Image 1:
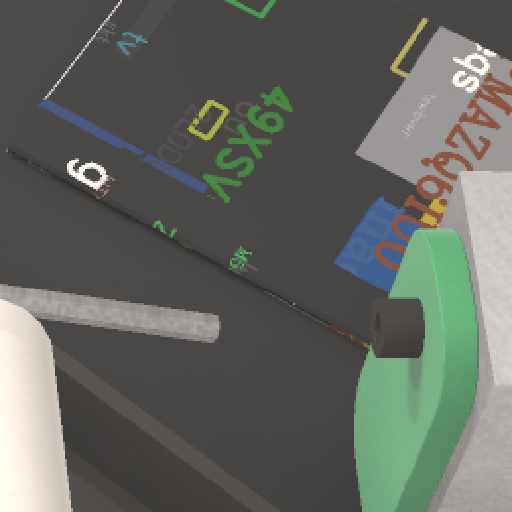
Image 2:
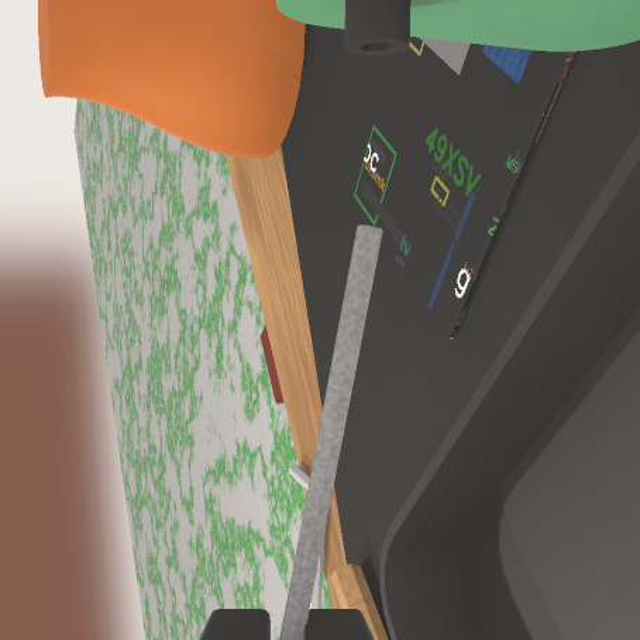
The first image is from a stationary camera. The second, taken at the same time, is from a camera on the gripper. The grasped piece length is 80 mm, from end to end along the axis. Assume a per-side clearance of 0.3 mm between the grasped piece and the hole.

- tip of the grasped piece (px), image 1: (216, 329)
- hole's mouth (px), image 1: (377, 328)
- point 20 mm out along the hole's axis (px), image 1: (220, 328)
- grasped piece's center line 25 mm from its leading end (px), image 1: (21, 301)
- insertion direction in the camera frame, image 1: [1.00, 0.00, 0.09]
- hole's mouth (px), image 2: (376, 47)
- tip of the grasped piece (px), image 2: (370, 226)
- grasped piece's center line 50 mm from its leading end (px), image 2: (297, 606)
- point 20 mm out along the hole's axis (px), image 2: (373, 221)
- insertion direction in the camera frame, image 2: [0.00, -0.98, -0.18]
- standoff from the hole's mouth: 20.7 mm
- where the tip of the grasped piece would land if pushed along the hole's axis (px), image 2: (373, 46)
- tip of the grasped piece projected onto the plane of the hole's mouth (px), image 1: (378, 328)
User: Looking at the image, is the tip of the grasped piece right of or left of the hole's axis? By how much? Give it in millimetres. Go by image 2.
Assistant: left, 0.4 mm
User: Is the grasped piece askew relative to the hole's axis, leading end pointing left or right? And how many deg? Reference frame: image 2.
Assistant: right, 10.1°
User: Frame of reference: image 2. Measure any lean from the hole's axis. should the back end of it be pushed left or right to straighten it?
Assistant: right
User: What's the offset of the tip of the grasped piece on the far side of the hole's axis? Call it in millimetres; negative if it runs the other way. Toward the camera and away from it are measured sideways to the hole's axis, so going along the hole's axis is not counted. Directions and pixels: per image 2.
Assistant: -0.8
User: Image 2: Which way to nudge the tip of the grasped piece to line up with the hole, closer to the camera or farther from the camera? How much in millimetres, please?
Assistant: farther, 0.8 mm
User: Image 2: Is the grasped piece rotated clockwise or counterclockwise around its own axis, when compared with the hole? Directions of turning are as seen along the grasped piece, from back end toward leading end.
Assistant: counterclockwise
